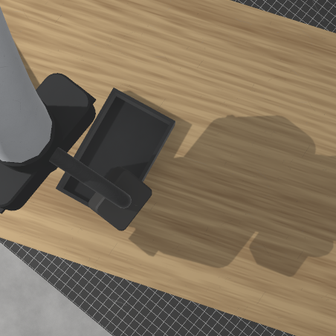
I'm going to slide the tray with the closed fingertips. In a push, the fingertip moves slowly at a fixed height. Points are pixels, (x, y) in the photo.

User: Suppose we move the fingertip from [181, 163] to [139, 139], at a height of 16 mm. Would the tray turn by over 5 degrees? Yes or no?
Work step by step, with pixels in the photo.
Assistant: In the photo, it goes mostly left.
The center of mass is at [116, 156].
The push's line passes above the center of mass.
Pushing left, above the center of mass, turns it counterclockwise.
Answer: Yes
